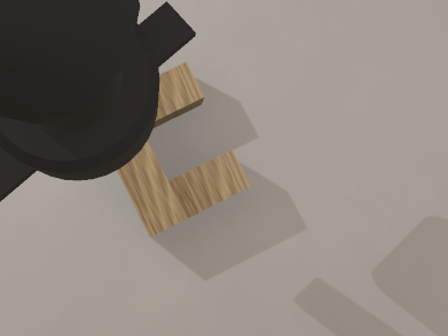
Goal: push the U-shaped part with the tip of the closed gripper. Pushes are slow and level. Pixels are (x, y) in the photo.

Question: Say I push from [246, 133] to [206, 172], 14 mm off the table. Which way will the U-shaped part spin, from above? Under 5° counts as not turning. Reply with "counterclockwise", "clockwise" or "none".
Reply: clockwise
